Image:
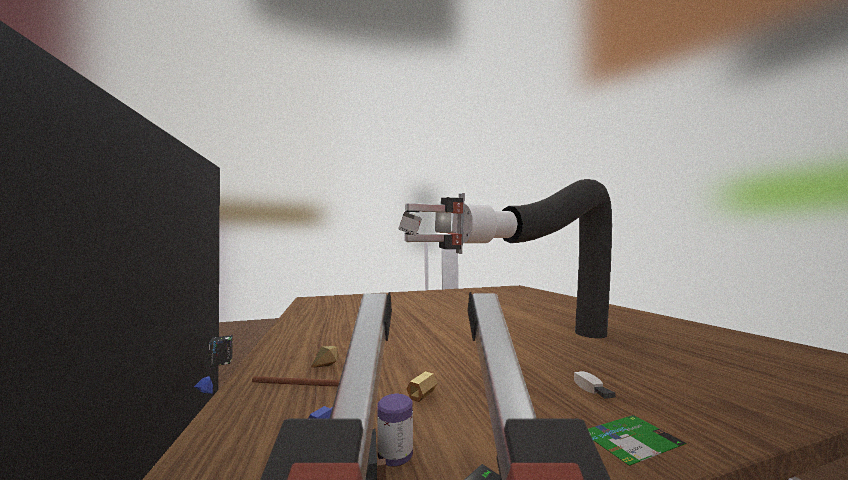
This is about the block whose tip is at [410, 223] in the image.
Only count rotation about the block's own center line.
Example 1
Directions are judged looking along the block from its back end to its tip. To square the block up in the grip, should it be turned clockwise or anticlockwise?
clockwise
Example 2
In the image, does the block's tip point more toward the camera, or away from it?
toward
